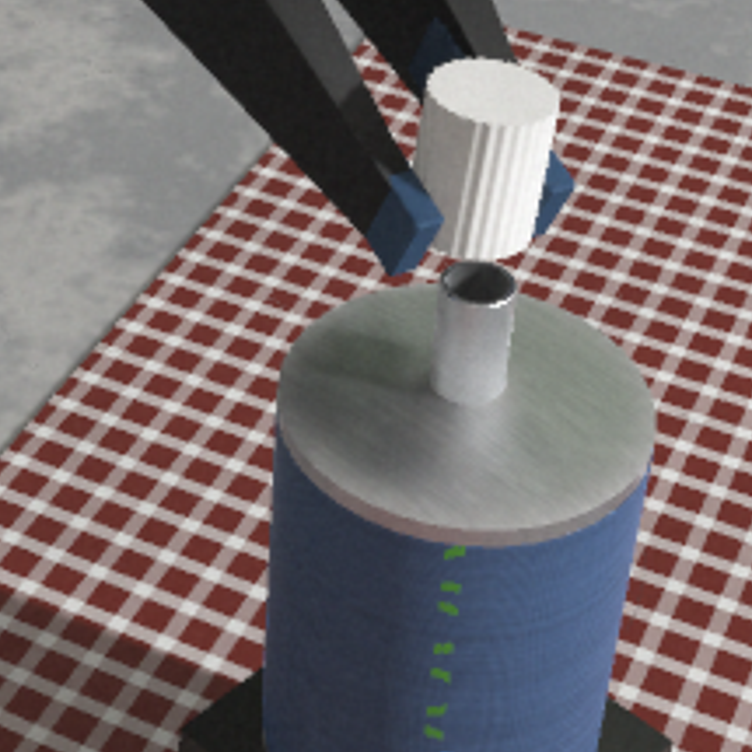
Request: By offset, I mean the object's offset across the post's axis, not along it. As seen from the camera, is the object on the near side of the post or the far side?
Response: far

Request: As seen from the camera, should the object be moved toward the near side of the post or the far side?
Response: near

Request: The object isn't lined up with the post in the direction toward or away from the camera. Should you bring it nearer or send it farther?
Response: Nearer

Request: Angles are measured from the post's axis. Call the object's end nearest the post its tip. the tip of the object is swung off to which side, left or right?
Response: left

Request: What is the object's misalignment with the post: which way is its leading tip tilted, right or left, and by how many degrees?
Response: Left, 3.8 degrees

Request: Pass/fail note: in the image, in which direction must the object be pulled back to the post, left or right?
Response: Right
